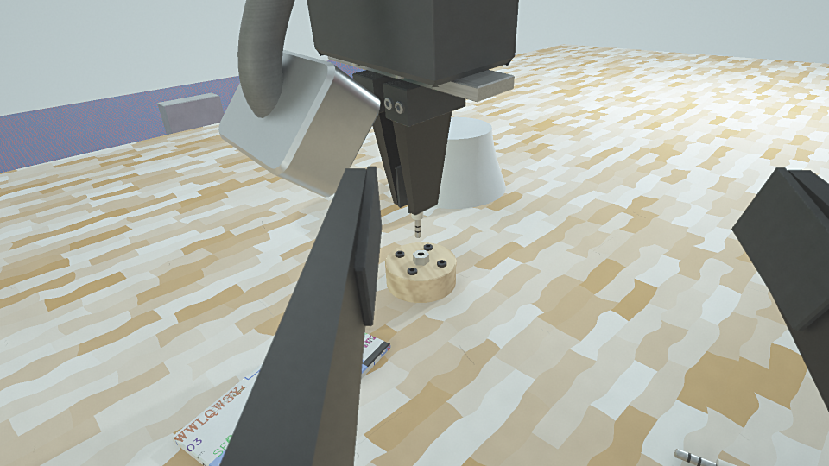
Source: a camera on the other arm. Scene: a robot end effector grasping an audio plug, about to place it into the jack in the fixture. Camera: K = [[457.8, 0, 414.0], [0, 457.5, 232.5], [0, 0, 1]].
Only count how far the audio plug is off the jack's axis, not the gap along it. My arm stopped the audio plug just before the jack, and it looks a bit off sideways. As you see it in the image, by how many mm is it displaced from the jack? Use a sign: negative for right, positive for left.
+1.4 mm
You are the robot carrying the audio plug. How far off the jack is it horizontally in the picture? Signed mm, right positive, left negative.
-1.4 mm
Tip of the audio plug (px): (418, 237)
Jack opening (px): (420, 254)
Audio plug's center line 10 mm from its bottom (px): (417, 222)
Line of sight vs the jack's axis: 58°
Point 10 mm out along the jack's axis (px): (420, 240)
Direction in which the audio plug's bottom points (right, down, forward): [0.02, 0.85, 0.53]
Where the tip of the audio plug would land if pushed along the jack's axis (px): (418, 253)
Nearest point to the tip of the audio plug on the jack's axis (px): (420, 237)
